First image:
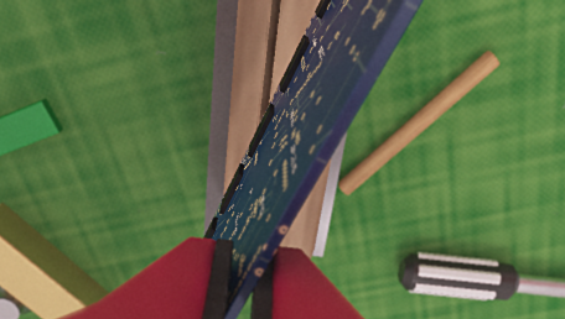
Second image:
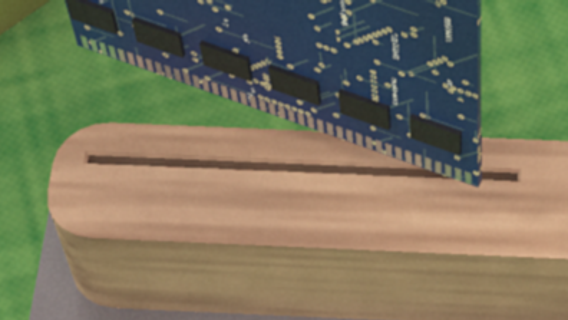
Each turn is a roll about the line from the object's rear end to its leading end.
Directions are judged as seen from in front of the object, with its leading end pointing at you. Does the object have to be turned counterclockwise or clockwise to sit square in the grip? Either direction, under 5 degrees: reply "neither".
Clockwise
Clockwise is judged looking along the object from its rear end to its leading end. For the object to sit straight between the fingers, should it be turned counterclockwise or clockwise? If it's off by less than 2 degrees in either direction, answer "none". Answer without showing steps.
Counterclockwise
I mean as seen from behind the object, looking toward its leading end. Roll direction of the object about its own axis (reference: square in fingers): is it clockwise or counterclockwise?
Clockwise
